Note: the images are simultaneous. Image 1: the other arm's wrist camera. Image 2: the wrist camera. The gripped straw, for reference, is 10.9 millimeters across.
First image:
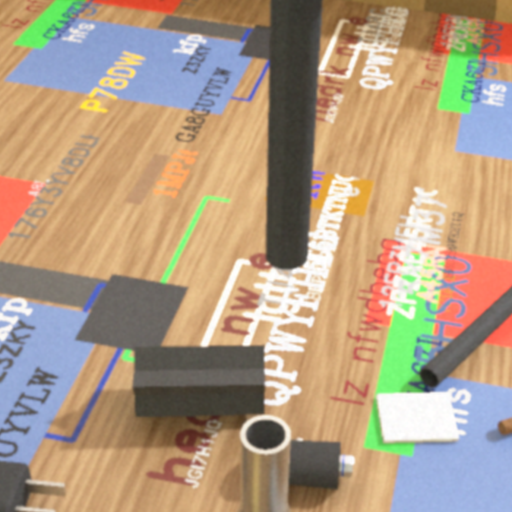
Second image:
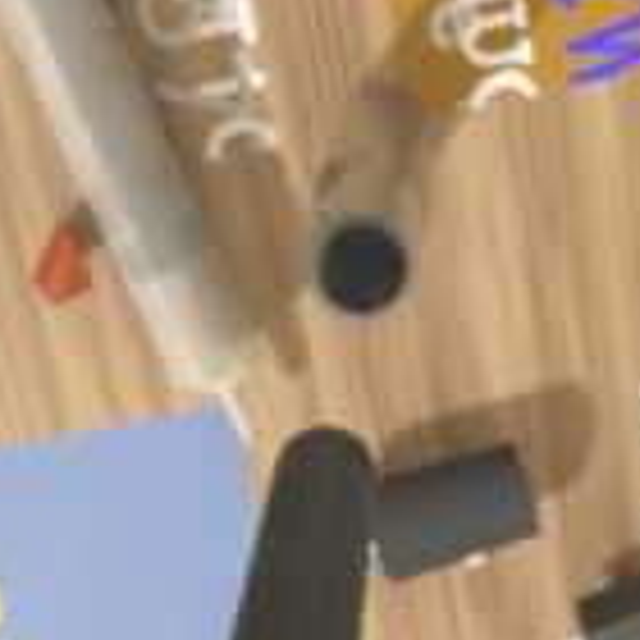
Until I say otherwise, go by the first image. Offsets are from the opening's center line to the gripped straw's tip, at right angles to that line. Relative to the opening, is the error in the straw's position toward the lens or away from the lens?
Away from the lens

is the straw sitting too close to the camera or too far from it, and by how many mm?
too far from the camera, 6.4 mm

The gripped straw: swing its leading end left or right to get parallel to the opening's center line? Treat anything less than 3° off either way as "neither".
neither

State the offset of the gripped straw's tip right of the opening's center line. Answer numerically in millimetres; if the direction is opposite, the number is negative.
4.1
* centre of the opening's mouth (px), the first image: (265, 434)
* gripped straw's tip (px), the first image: (286, 256)
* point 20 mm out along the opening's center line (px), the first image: (266, 386)
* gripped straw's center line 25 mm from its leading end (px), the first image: (289, 174)
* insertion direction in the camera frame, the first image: [-0.06, 0.75, 0.65]
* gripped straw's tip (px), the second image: (325, 476)
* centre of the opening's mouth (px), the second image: (361, 269)
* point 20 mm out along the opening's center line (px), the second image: (355, 307)
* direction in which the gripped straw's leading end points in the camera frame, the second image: [0.08, -0.47, 0.88]
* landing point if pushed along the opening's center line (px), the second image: (351, 326)
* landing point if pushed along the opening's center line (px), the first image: (280, 418)
